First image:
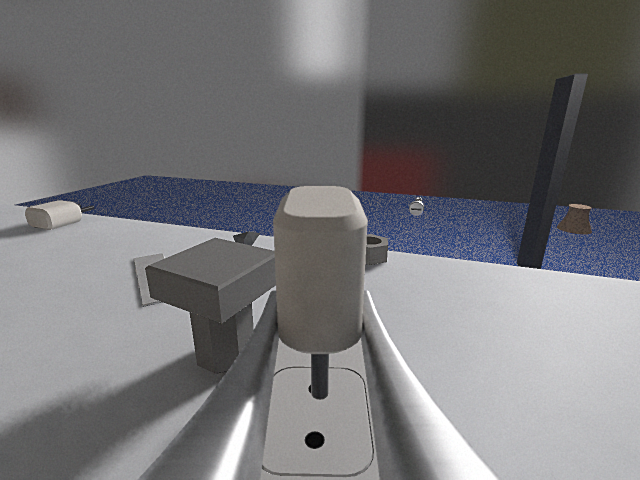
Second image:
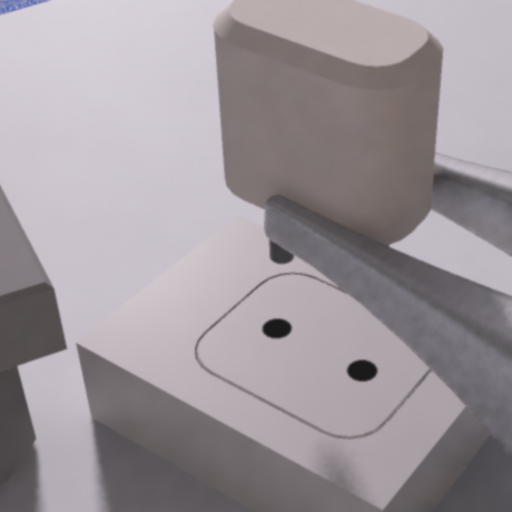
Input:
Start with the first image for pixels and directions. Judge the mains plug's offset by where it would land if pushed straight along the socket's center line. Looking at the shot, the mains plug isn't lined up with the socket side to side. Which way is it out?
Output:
Right
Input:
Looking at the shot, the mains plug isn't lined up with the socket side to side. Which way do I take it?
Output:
Left
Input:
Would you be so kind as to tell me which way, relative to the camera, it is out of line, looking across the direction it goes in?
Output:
Toward the camera
